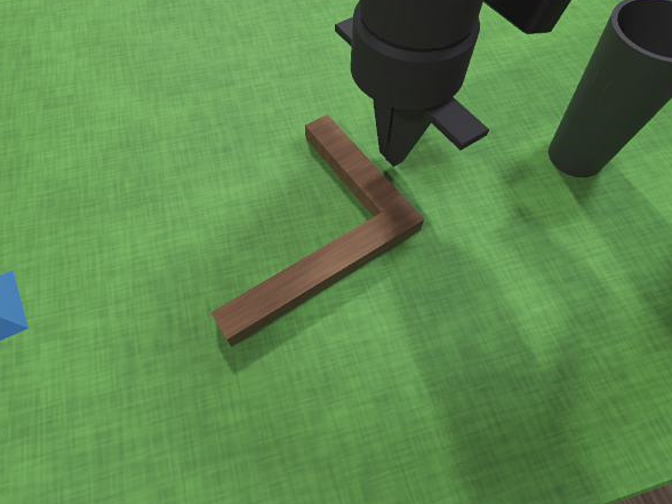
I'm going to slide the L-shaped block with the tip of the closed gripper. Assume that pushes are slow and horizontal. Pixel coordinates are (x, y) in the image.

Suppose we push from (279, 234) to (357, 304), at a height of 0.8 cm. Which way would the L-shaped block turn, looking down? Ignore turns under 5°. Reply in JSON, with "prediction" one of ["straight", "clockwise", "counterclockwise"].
{"prediction": "counterclockwise"}
